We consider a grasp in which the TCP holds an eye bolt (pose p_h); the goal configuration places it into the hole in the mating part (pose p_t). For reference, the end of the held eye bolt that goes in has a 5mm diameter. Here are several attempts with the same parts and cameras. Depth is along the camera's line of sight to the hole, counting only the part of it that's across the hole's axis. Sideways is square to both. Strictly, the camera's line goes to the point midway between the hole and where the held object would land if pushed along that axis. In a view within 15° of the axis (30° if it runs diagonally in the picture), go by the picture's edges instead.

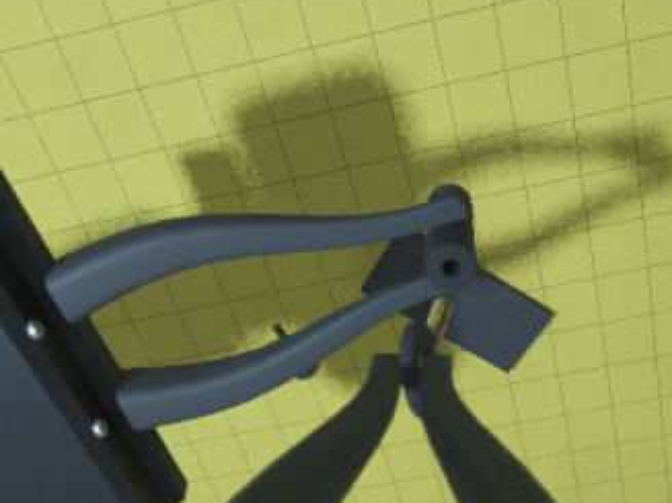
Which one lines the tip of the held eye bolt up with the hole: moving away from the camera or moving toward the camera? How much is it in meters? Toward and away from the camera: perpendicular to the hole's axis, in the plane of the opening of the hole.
Toward, 0.001 m

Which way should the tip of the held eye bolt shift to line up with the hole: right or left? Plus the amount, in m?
Right, 0.002 m
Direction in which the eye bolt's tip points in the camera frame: [0.14, -0.55, 0.82]

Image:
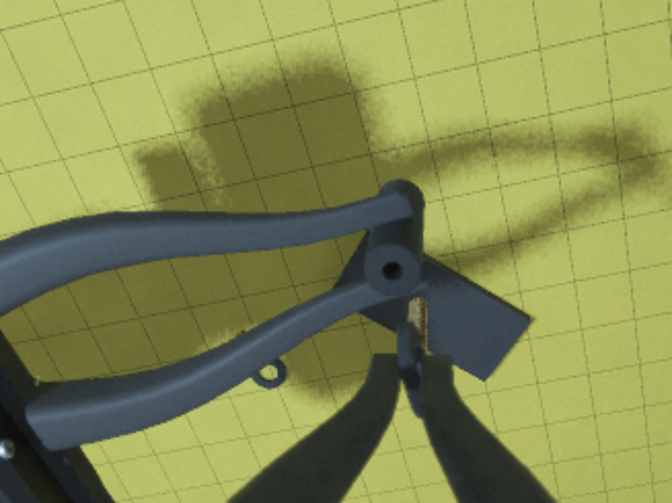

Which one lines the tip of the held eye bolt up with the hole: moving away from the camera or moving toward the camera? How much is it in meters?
Toward, 0.009 m

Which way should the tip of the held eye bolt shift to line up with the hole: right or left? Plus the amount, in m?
Left, 0.007 m
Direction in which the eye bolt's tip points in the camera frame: [-0.03, -0.55, 0.83]

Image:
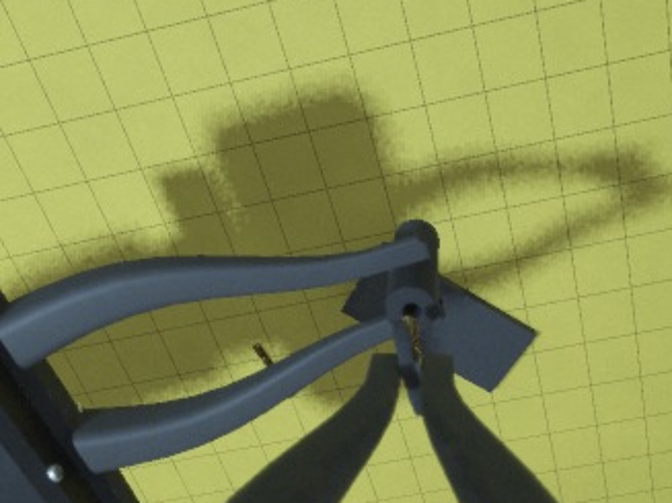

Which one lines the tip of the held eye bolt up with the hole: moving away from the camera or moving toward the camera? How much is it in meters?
Away, 0.002 m

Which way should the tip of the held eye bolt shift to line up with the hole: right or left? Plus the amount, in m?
0.000 m
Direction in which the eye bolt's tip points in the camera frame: [-0.08, -0.38, 0.92]

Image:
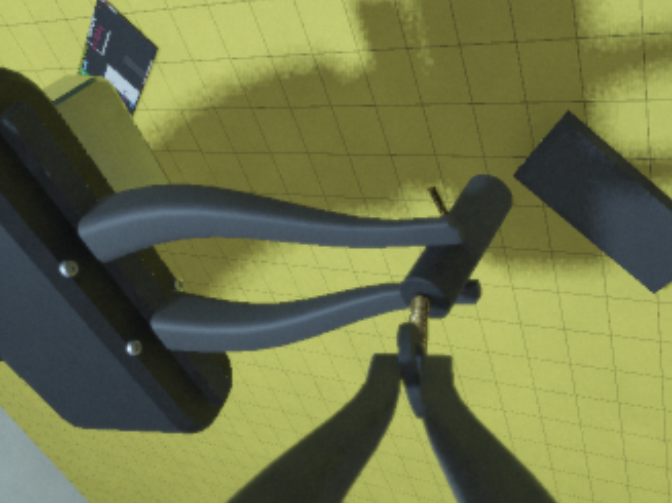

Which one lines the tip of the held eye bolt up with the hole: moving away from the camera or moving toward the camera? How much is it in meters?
Away, 0.001 m

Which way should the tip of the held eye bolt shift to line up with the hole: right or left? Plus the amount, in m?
0.000 m
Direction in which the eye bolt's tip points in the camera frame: [-0.02, -0.57, 0.82]

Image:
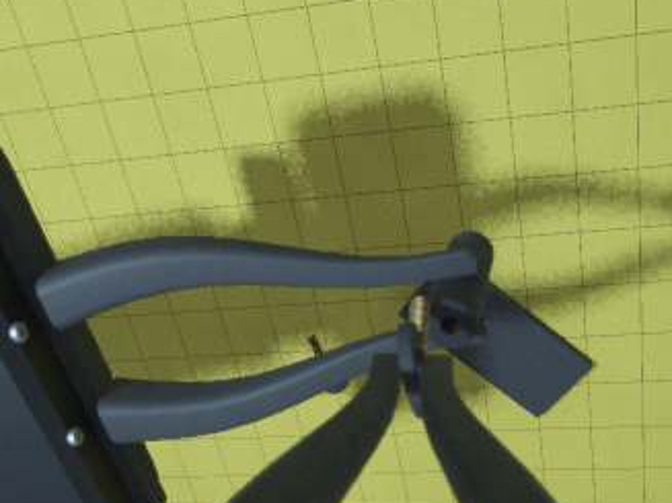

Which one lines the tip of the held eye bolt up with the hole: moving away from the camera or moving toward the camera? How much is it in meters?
Away, 0.004 m

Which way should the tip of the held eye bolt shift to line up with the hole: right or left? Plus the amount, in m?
Right, 0.009 m
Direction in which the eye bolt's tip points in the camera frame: [-0.02, -0.57, 0.82]

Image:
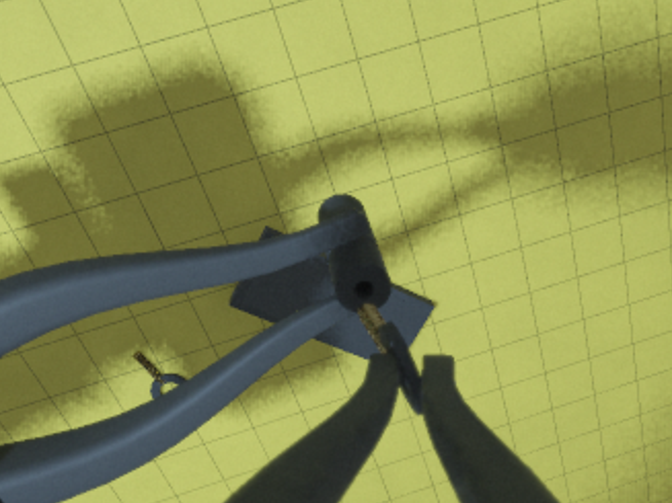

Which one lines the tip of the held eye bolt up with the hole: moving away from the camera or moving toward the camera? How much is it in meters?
Toward, 0.003 m

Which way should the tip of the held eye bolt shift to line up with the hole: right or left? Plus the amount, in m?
Right, 0.001 m
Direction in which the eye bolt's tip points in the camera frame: [-0.38, -0.49, 0.79]

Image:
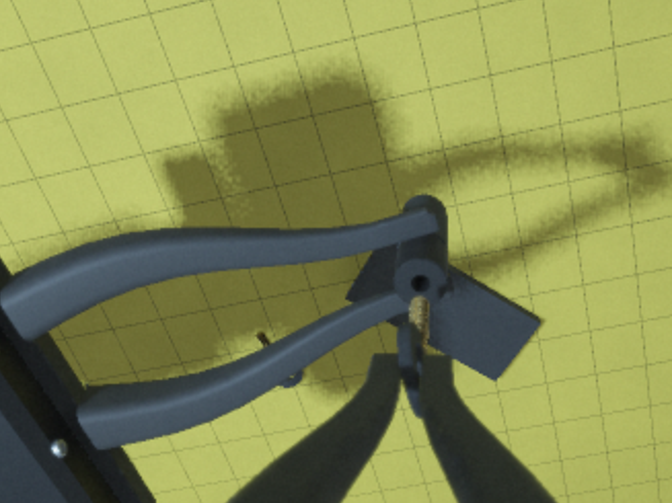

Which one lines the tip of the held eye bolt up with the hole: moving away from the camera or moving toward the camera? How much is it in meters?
0.000 m

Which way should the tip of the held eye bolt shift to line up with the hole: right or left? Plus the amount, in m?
0.000 m
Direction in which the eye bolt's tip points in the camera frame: [-0.02, -0.57, 0.82]

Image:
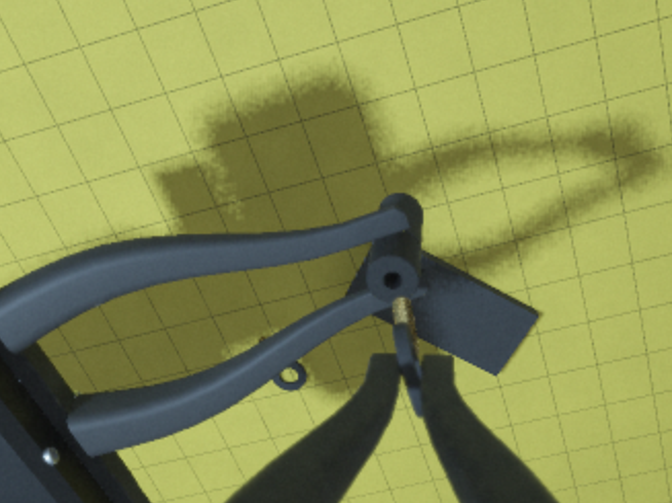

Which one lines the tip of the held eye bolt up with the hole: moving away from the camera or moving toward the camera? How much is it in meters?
Away, 0.001 m

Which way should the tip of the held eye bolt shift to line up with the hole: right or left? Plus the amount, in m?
Left, 0.003 m
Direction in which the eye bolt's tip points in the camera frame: [-0.14, -0.56, 0.81]
